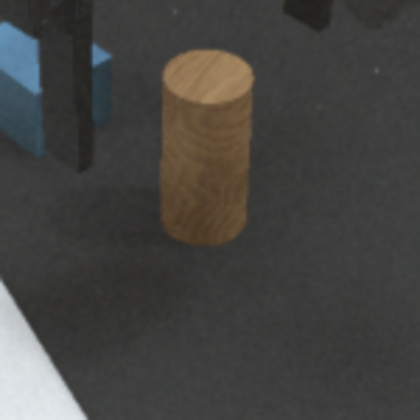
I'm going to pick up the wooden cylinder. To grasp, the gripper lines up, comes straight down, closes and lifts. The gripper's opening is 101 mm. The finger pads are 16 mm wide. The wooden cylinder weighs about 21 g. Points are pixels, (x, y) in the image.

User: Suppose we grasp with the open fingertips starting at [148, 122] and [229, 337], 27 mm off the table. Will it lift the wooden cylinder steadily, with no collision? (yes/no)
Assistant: no
